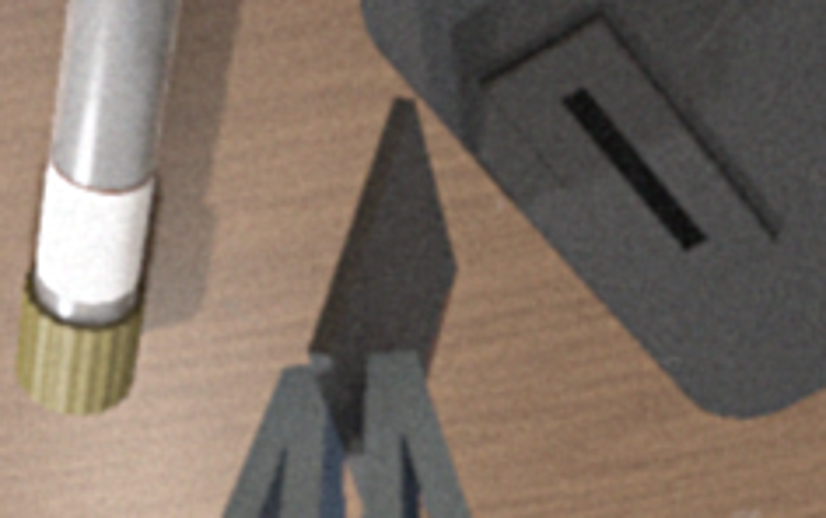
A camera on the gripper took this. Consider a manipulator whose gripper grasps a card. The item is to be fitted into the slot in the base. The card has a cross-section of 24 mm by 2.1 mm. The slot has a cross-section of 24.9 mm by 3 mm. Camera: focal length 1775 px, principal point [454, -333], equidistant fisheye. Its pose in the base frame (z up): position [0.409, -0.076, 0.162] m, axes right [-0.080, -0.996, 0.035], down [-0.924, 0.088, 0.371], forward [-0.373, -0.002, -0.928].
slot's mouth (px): [636, 172]
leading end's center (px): [427, 185]
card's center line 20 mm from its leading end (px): [380, 338]
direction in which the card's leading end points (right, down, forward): [0.20, -0.48, 0.85]
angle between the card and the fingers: 15°
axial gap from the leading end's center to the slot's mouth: 3.3 mm
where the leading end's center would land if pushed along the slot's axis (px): [426, 165]
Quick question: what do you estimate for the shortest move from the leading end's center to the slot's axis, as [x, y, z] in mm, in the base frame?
[-3.4, -20.9, 0.0]
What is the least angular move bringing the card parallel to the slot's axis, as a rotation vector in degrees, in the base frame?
[14, 6, 0]
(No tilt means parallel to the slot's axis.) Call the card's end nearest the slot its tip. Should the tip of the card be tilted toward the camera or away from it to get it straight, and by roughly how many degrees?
Away from the camera, 6°
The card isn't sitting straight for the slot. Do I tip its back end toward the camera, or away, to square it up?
Toward
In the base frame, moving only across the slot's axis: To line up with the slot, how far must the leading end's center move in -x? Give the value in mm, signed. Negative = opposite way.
3.4
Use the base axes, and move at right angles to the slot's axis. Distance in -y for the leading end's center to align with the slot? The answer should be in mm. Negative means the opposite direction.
20.9
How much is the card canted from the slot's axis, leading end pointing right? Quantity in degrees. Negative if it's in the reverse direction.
14
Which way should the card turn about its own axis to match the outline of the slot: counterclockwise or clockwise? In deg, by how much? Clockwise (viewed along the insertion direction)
25° counterclockwise
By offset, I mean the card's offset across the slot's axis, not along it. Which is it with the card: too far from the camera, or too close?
Too close to the camera, 4.1 mm.
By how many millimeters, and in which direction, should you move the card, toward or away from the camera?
4.1 mm away from the camera
